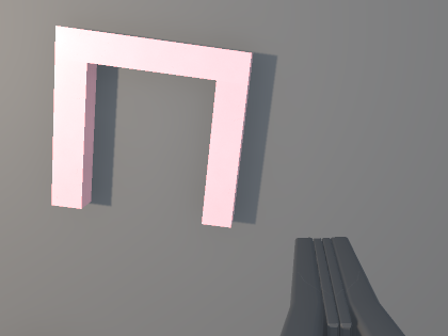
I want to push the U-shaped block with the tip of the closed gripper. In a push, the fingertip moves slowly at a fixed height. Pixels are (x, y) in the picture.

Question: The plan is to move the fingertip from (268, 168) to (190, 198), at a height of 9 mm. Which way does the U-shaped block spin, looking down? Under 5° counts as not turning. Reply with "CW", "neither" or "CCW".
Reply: CW
